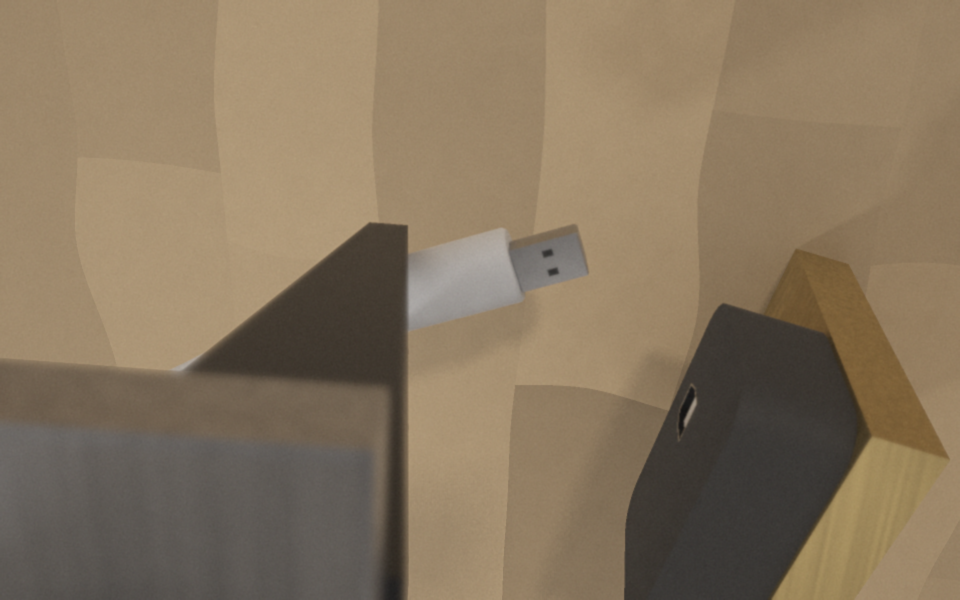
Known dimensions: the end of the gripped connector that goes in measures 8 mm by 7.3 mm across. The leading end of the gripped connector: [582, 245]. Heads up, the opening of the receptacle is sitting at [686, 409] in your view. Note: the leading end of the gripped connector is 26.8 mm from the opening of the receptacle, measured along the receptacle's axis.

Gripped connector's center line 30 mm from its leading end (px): [418, 290]
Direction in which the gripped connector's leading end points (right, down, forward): [0.95, -0.25, -0.18]
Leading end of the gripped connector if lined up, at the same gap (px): [542, 366]
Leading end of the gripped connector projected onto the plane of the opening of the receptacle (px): [732, 290]
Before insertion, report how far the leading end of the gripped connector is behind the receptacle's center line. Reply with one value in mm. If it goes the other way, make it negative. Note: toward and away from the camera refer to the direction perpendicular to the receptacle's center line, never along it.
-6
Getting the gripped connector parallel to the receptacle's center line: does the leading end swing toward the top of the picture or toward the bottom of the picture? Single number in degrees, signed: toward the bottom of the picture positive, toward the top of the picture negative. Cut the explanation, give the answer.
+31
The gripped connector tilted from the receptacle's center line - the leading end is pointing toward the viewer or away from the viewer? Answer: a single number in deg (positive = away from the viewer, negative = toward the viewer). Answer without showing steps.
-10
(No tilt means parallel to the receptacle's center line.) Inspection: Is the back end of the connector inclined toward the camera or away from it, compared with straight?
The back end is inclined 10° away from the camera.
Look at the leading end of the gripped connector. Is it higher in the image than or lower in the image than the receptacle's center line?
Higher
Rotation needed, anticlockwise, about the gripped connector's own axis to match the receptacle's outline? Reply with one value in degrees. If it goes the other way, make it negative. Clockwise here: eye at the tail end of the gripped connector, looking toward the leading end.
-3
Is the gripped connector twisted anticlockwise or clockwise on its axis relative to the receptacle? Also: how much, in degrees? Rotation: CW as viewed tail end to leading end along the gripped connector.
Anticlockwise, 3°
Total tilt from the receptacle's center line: 33°
